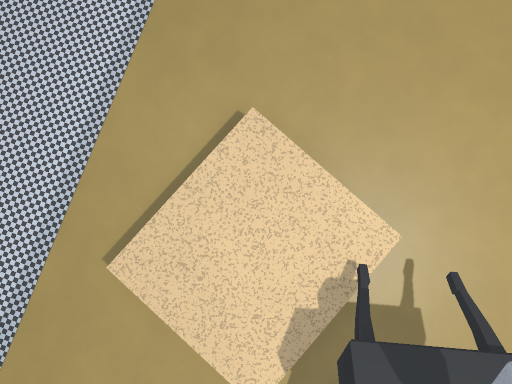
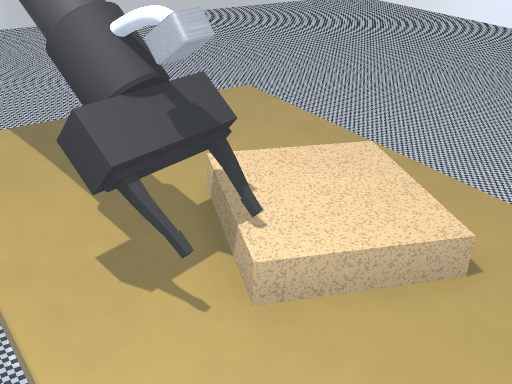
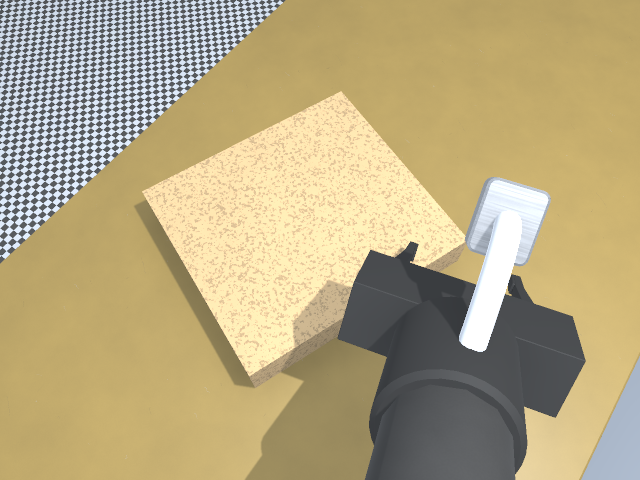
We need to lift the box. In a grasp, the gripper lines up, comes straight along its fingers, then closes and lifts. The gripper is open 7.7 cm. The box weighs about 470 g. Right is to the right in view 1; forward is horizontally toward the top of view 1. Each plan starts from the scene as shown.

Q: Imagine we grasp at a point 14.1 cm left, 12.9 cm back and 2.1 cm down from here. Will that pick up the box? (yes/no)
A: no

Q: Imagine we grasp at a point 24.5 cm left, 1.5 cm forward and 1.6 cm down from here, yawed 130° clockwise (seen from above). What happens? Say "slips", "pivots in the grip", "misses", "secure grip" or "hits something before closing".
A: hits something before closing

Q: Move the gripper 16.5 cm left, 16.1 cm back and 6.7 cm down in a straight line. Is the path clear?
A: No.

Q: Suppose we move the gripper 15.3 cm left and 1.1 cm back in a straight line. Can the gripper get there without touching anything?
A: Yes.
